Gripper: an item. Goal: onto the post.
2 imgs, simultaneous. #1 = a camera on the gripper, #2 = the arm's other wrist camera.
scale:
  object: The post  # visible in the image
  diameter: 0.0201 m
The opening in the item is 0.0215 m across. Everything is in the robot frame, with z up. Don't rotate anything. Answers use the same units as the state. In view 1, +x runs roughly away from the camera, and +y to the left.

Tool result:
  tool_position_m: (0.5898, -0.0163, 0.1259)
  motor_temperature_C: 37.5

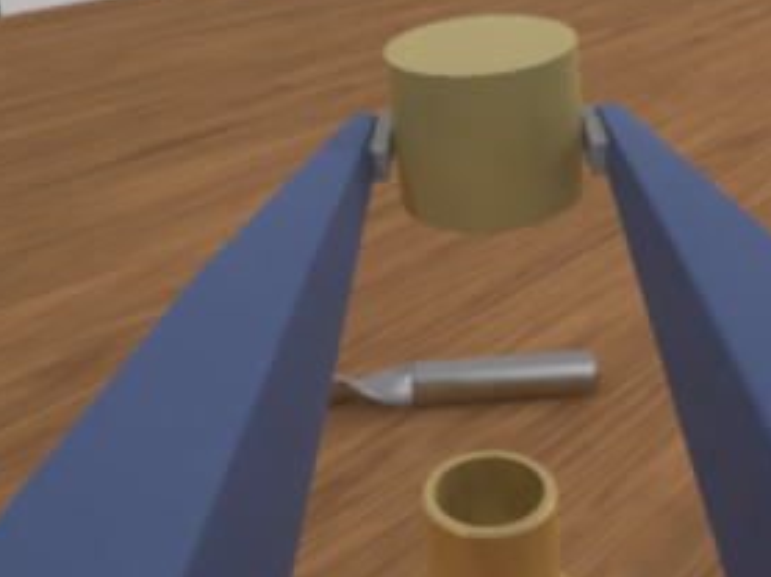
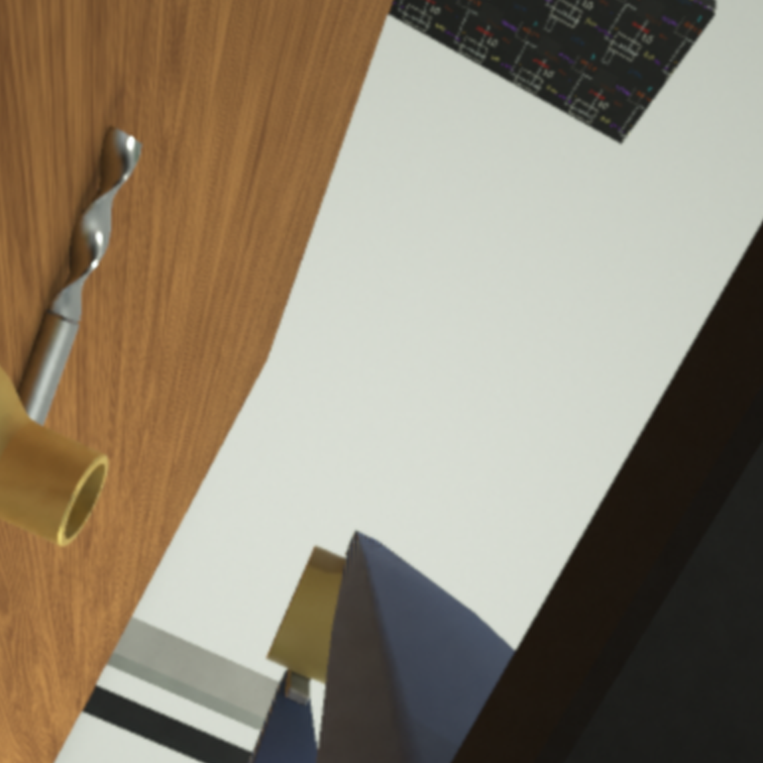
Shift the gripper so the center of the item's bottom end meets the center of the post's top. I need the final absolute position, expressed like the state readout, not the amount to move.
(0.5866, -0.0139, 0.0804)

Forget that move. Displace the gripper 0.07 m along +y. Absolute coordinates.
(0.5898, 0.0537, 0.1259)
